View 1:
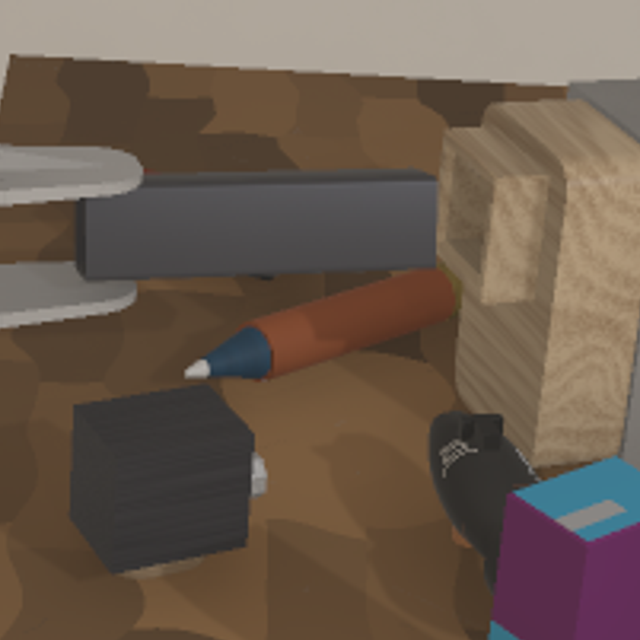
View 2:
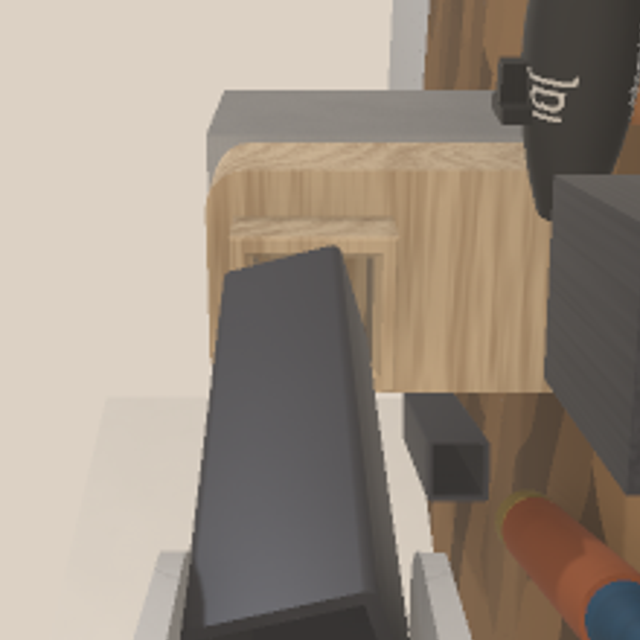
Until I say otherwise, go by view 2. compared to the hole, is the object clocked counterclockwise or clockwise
counterclockwise
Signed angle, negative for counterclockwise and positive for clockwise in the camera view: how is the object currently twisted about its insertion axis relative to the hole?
-15.9°
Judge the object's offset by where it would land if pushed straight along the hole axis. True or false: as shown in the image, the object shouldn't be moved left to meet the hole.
True
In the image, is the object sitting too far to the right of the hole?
No
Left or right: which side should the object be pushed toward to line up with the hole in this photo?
right
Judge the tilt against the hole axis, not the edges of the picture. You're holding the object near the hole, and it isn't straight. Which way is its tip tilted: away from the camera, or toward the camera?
toward
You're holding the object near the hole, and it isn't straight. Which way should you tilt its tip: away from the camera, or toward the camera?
away
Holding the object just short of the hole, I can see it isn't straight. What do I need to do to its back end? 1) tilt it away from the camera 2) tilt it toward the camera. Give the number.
2
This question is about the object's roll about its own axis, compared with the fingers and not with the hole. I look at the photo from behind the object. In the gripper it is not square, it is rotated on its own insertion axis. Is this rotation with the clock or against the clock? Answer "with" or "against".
against
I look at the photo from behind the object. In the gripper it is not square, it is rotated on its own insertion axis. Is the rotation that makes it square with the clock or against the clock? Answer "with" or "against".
with
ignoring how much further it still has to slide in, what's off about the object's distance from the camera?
it's too close
